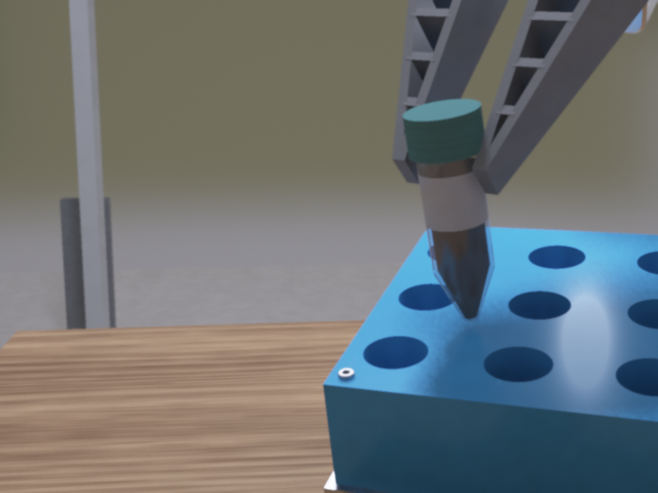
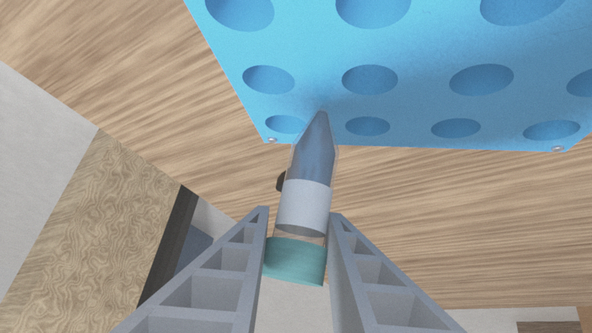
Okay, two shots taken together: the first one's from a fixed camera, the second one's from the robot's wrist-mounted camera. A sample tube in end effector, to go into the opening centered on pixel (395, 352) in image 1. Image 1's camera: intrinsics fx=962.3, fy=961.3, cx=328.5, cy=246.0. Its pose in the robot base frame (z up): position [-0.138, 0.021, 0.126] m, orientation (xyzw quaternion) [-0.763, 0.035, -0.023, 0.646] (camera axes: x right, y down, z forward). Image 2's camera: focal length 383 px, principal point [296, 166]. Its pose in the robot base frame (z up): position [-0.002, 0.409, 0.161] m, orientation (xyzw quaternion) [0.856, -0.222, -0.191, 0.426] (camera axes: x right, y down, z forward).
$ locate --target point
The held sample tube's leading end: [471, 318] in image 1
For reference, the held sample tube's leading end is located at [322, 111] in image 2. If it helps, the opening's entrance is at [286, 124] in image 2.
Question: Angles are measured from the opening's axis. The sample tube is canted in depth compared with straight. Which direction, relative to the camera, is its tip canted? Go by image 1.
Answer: Toward the camera
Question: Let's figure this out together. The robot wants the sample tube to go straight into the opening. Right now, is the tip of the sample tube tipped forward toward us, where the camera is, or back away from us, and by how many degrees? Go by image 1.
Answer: Forward toward us, 2 degrees.
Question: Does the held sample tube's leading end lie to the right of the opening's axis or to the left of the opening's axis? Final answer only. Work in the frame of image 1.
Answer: Right
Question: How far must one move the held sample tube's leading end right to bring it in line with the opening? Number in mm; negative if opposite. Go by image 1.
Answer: -24
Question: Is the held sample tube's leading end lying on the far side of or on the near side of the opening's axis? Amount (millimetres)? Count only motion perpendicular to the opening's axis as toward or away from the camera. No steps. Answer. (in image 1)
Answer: Far side, 13 mm
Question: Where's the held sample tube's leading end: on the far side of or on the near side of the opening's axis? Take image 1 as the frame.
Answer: Far side
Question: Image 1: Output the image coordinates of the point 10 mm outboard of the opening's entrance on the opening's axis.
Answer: [393, 323]
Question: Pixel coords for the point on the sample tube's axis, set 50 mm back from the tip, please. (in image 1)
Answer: [449, 168]
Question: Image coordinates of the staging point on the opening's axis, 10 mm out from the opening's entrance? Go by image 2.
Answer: [283, 144]
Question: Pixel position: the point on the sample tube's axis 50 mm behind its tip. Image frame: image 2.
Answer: [300, 230]
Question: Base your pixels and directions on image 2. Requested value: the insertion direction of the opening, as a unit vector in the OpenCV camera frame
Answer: [0.10, -0.94, 0.33]
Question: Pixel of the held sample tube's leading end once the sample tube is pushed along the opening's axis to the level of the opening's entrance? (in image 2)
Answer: [323, 104]
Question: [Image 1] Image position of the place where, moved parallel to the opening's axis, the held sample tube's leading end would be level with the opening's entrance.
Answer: [471, 326]
